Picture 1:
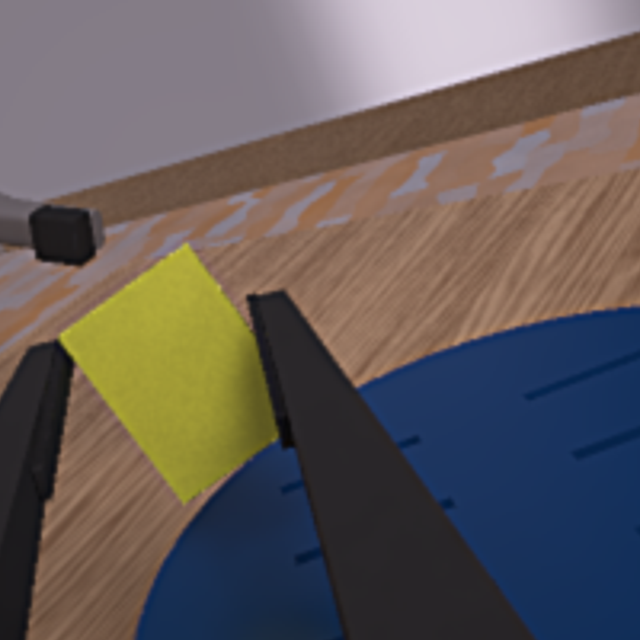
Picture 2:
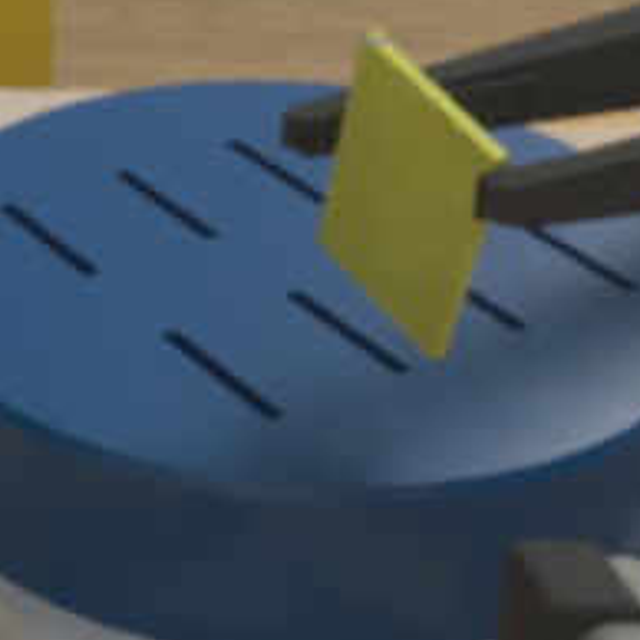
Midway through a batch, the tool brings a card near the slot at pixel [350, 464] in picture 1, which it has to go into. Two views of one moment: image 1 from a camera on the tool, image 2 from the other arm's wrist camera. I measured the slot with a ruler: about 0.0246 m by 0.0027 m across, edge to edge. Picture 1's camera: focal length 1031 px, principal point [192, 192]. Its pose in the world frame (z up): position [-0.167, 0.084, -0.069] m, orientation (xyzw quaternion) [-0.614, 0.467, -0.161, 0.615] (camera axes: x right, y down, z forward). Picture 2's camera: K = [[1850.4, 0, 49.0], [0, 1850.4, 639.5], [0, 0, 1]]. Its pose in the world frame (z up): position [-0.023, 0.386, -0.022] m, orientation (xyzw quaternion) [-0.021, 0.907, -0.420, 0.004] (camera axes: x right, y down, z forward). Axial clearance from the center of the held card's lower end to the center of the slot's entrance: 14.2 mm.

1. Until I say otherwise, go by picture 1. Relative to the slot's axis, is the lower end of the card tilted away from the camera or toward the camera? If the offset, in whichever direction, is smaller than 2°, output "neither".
toward
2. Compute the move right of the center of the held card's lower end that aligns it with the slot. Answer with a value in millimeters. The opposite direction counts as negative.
14.5
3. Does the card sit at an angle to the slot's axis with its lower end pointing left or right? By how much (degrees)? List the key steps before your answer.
Lower end at [248, 457]
30 mm back along its center line: [130, 300]
If it were straight, that would be at [172, 281]
The difference has a component of 48.7 px left
At about 6.75 px/mm, that's 48.7 / 6.75 = 7.2 mm
Its upper end leans asin(7.2 / 30) = 14° that way, so its lower end points right
Final answer: 14° right
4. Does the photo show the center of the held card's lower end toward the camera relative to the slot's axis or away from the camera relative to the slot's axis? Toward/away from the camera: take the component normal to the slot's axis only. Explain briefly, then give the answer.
Picture 1: lower end at [248, 457], slot at [350, 464]
Picture 2: lower end at [379, 297], slot at [220, 373]
Let g be the gap along the axis, d the offset away from picture 1's camera, and s the offset to the right in picture 1
s ≈ -14.5 mm
In picture 1 it looks 6.4 mm out along the axis: 0.88 g + 0.47 d + 0.02 s = 6.4
In picture 2 it looks 10.8 mm out along the axis: 0.85 g - 0.36 d + 0.39 s = 10.8
Solving: g = 14.2 mm, d = -12.3 mm
Final answer: toward
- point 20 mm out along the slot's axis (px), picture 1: [307, 359]
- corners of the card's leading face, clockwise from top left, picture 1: [185, 499], [312, 410], [313, 415], [184, 504]
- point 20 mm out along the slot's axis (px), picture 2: [232, 237]
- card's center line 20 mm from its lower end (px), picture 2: [412, 175]
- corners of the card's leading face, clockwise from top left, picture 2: [316, 241], [329, 235], [445, 356], [431, 363]
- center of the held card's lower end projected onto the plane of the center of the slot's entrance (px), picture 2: [365, 393]
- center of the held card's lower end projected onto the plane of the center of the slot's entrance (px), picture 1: [281, 536]
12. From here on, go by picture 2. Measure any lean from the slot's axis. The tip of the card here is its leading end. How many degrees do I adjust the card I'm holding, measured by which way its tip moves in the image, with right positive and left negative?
4°
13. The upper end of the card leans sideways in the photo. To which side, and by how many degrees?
Right, 4°
